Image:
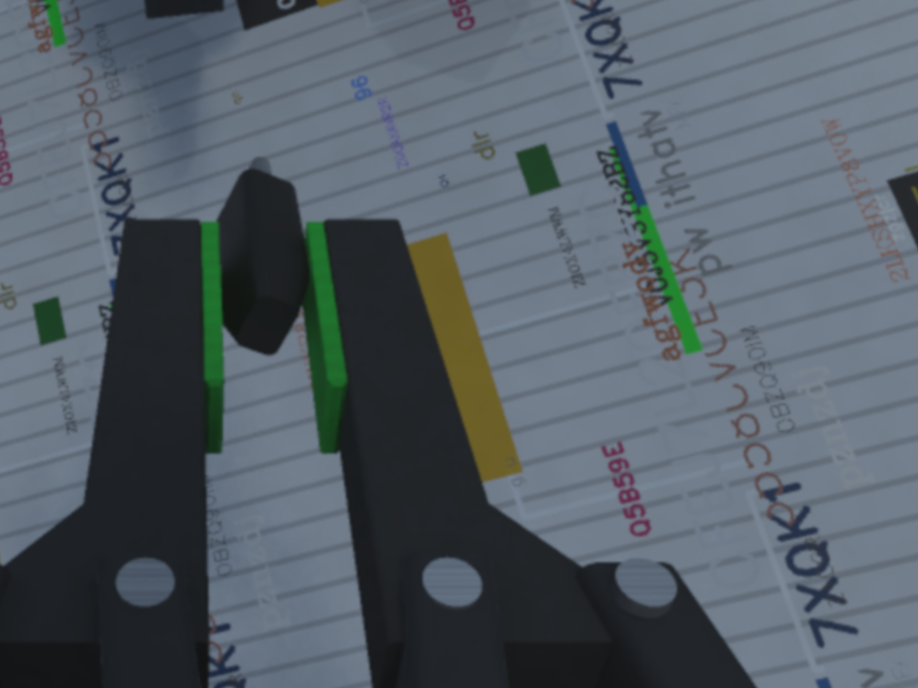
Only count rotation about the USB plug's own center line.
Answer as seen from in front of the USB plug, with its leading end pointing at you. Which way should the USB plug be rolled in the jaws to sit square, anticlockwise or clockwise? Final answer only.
clockwise

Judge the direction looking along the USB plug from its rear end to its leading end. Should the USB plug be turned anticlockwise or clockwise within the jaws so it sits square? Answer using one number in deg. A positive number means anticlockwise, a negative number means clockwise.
23

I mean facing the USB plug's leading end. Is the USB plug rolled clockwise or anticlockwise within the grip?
anticlockwise

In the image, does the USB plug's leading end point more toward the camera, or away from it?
away

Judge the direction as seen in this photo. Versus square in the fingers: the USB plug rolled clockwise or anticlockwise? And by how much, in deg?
clockwise, 23 degrees
